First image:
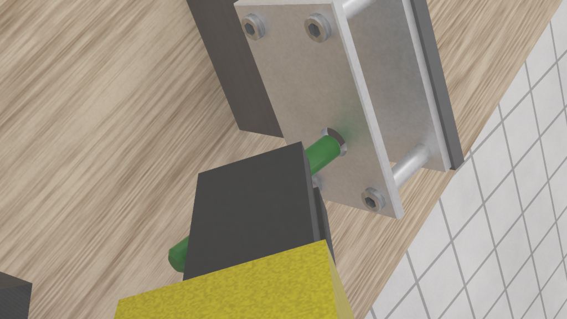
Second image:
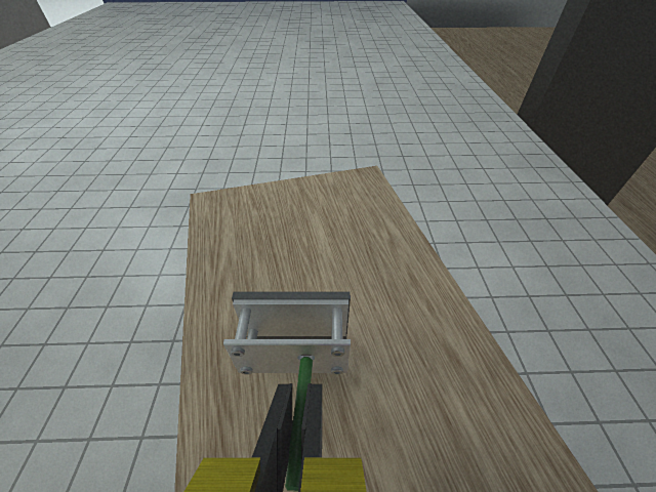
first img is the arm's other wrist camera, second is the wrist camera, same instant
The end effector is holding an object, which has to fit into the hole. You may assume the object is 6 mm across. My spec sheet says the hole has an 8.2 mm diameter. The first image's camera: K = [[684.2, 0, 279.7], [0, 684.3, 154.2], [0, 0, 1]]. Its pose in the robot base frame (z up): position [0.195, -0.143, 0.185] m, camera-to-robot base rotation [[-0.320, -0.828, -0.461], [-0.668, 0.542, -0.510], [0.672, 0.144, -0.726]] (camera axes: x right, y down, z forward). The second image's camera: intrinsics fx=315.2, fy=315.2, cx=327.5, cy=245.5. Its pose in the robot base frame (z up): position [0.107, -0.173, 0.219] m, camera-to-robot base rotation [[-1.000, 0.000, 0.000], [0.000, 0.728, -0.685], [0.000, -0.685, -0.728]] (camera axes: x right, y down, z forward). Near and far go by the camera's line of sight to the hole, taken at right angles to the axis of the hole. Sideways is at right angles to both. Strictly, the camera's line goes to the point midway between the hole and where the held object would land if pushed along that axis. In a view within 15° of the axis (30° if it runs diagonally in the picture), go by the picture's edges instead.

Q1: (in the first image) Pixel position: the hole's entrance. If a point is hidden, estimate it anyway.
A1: [333, 142]
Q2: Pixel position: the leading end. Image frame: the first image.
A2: [333, 144]
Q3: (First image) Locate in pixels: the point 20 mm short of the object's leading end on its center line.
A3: [276, 187]
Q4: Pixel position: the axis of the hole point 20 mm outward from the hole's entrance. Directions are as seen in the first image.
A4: [277, 189]
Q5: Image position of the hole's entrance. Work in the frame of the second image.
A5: [306, 357]
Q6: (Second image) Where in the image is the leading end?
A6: [306, 358]
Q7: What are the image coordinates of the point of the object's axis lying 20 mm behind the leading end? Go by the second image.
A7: [301, 403]
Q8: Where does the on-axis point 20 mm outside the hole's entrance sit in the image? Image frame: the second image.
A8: [303, 403]
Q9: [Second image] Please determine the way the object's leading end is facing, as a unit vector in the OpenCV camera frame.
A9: [0.06, -0.73, 0.68]
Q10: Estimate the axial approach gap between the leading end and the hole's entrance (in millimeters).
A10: 0.3
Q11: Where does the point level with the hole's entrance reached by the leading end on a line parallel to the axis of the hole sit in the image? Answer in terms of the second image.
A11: [306, 357]
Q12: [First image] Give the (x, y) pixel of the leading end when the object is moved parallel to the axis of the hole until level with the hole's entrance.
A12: [334, 143]
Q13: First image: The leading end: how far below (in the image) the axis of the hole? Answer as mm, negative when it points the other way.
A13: 0.4
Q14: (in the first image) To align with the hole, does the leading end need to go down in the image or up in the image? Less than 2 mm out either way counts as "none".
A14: none
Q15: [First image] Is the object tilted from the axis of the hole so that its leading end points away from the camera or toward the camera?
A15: Away
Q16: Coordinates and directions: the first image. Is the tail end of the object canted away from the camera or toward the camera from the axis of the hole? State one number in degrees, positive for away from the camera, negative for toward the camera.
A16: -2
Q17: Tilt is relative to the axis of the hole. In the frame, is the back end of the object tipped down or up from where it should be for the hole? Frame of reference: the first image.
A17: up
